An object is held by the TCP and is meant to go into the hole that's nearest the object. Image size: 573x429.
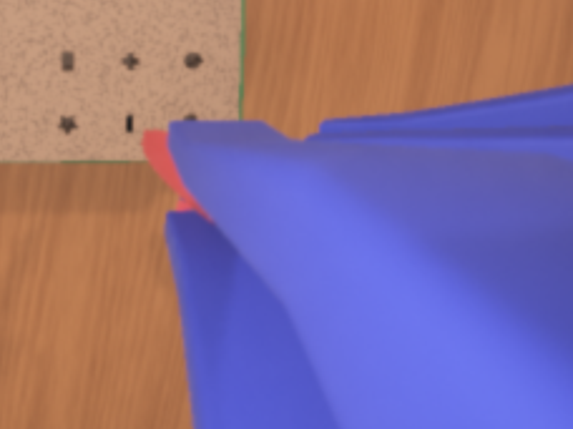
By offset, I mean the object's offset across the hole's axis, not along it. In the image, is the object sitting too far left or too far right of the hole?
Right

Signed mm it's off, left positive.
-1.1 mm

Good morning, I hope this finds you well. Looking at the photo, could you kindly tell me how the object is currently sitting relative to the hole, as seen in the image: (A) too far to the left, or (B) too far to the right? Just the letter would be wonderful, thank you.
B

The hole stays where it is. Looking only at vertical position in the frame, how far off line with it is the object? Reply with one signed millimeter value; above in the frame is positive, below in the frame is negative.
+2.8 mm

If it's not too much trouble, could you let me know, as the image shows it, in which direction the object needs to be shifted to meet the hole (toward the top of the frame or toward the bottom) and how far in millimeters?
Toward the bottom of the frame, 2.8 mm

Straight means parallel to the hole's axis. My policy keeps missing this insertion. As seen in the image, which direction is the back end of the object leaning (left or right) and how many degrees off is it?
Right, 4 degrees

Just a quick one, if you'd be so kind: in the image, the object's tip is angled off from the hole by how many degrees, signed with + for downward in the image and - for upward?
+5°

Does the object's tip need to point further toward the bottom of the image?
No
